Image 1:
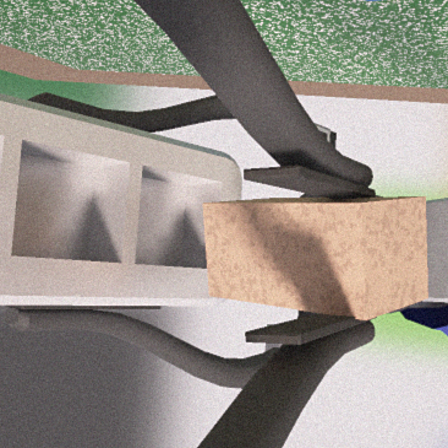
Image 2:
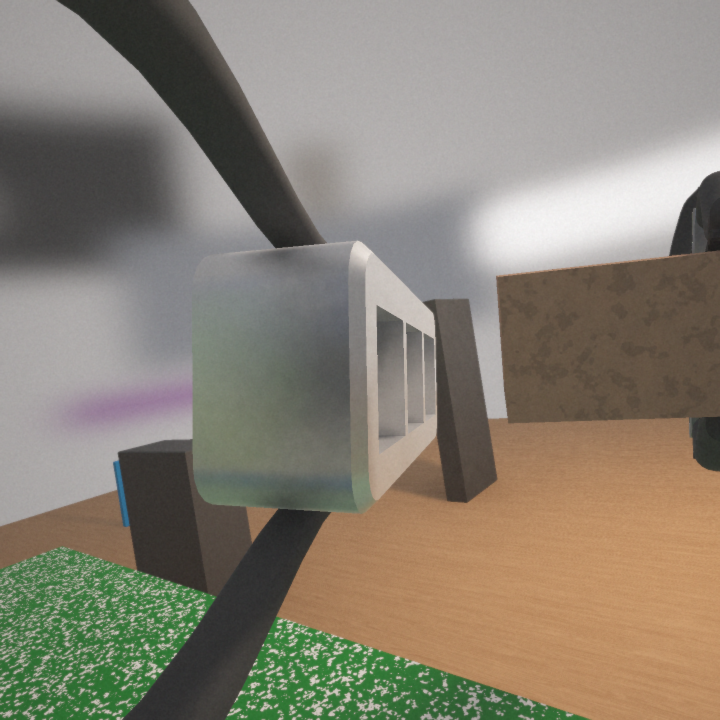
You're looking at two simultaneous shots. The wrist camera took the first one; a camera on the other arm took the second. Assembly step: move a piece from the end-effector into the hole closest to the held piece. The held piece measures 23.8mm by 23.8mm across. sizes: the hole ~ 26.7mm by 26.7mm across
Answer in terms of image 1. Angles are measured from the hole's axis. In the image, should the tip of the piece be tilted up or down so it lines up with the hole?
down
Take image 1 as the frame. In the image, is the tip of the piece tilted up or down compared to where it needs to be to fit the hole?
up
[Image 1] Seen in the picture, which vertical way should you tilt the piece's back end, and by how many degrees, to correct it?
Up, 3°
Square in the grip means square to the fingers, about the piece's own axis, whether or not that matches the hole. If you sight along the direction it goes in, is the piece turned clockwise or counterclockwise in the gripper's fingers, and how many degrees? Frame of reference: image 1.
Counterclockwise, 7 degrees
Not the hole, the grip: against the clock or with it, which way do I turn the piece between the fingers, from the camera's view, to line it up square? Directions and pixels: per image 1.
with
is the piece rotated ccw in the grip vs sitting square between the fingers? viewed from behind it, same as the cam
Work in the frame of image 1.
yes
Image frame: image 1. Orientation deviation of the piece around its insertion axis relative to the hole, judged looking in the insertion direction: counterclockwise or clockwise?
counterclockwise
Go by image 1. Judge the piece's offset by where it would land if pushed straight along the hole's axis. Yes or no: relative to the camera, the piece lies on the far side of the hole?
Yes
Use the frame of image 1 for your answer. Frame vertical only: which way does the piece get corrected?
Toward the top
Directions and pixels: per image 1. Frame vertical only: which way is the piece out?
Toward the bottom
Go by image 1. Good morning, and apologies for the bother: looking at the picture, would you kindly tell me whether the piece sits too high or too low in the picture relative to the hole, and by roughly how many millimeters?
Too low, by 7.1 mm
